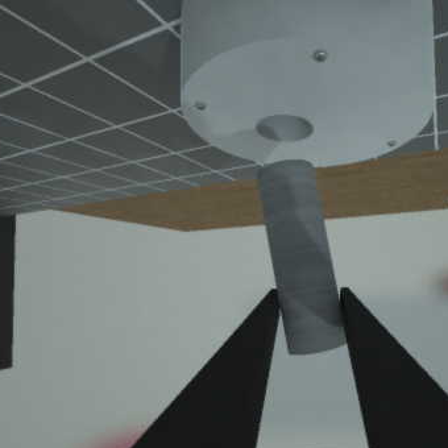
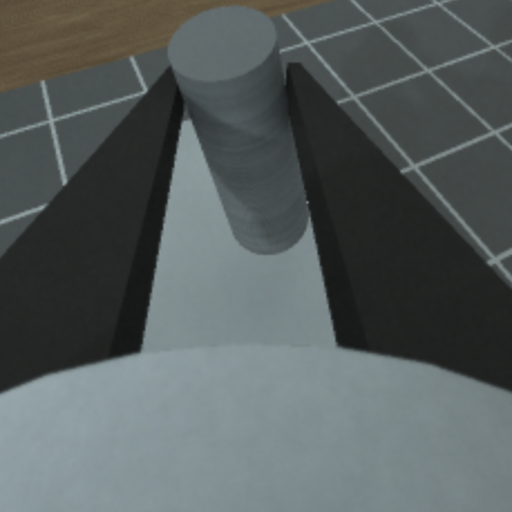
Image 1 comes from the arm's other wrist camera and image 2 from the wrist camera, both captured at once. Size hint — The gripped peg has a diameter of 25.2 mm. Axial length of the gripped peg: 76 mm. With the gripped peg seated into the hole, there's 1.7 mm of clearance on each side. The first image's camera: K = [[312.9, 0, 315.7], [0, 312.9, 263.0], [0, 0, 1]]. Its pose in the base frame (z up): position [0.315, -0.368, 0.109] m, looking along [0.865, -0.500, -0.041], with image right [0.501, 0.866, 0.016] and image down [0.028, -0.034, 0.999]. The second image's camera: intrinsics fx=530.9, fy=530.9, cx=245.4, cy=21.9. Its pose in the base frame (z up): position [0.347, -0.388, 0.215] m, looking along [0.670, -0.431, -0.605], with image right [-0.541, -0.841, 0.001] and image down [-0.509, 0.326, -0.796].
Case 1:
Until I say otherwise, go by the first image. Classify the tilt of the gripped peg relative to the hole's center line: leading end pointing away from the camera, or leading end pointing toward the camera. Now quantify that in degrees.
Away, 3°
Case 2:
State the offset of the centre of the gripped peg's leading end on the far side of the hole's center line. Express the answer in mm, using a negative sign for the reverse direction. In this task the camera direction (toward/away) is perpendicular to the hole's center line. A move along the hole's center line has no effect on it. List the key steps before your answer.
The first image: leading end at (285, 172), hole at (284, 129)
The second image: leading end at (269, 216), hole at (267, 217)
Let g be the gap along the axis, d the offset away from the first image's camera, and s the offset to the right in the first image
s ≈ -0.1 mm
In the first image it looks 17.0 mm out along the axis: 0.9 g + 0.43 d = 17.0
In the second image it looks 0.4 mm out along the axis: 0.54 g + 0.84 d - 0.02 s = 0.4
Solving: g = 26.9 mm, d = -16.8 mm
Final answer: -16.8
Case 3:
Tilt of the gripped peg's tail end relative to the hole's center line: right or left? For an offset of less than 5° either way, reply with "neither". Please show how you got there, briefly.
Leading end at (285, 172)
50 mm back along its center line: (306, 284)
If it were straight, that would be at (286, 287)
The difference has a component of 19.7 px right
At about 2.35 px/mm, that's 19.7 / 2.35 = 8.4 mm
Its tail end leans asin(8.4 / 50) = 10° that way, so its leading end points left
Final answer: Right
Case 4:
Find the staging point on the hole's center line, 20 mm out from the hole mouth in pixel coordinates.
(285, 169)
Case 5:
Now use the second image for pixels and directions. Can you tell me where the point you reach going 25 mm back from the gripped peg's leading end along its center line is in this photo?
(256, 171)
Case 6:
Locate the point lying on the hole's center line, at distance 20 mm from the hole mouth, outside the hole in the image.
(268, 185)
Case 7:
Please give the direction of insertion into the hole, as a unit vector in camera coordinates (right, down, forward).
[0.00, 0.80, 0.60]
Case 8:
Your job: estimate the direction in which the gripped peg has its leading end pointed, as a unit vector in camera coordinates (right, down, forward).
[0.17, 0.76, 0.63]
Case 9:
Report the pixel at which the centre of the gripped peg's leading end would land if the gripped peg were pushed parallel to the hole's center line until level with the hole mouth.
(266, 260)
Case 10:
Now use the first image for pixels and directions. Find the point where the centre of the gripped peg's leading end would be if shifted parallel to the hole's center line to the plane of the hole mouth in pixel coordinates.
(284, 111)
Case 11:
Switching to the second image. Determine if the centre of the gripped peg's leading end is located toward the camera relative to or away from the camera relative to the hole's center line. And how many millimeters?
Toward, 16.7 mm
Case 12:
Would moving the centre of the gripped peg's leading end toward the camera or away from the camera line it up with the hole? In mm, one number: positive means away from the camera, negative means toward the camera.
16.7
